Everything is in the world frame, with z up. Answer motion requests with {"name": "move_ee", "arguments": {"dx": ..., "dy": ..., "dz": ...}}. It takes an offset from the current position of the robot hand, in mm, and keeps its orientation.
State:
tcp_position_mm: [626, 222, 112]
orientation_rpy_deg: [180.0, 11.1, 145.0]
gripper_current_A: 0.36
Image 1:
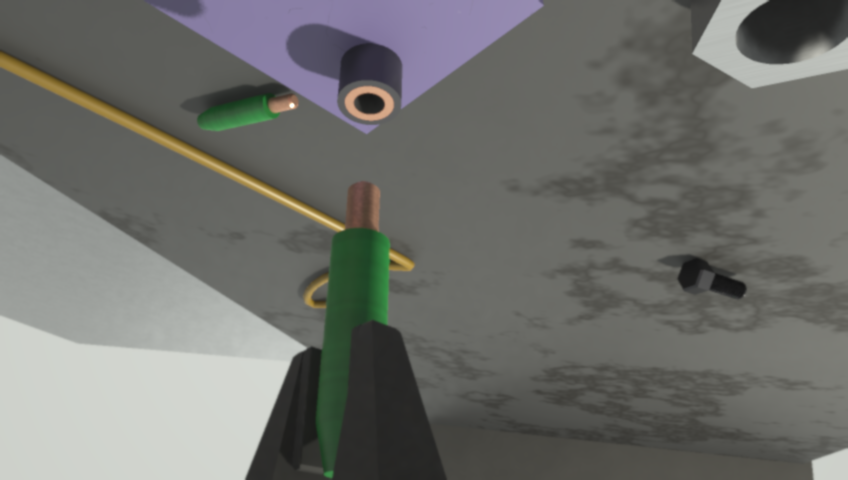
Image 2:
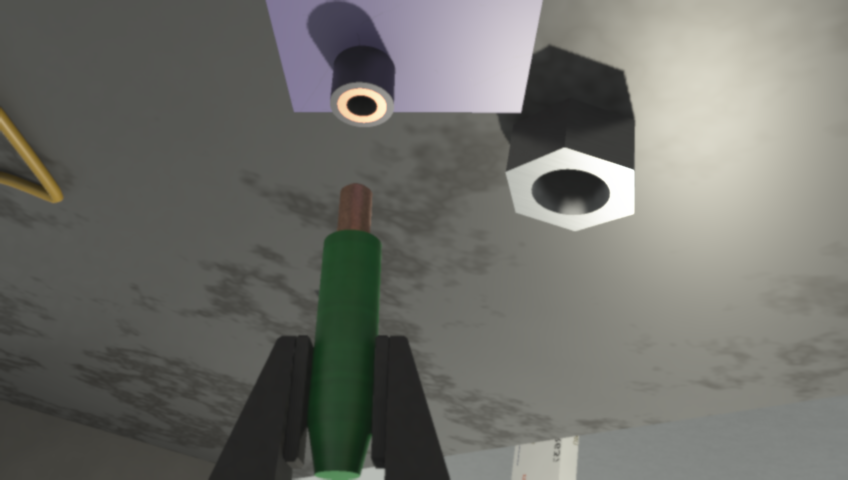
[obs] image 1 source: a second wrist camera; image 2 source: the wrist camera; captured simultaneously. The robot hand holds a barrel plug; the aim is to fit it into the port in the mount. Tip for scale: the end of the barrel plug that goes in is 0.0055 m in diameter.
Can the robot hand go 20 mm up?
{"name": "move_ee", "arguments": {"dx": 0, "dy": 0, "dz": 20}}
